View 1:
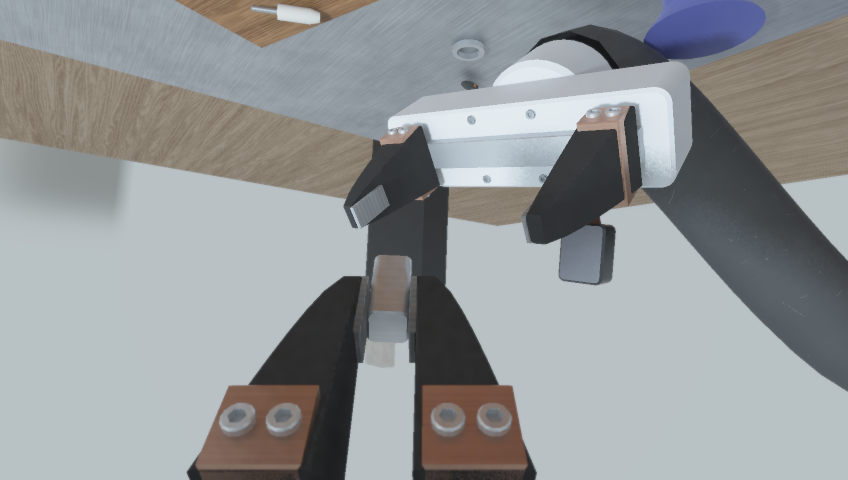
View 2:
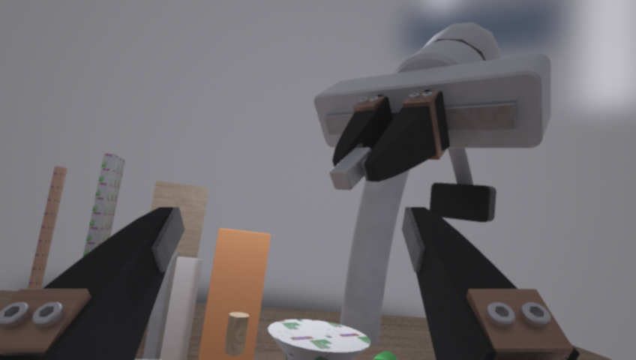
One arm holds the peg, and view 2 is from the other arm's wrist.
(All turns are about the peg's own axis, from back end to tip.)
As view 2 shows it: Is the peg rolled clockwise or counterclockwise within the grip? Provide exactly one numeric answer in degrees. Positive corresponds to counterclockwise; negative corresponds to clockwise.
3
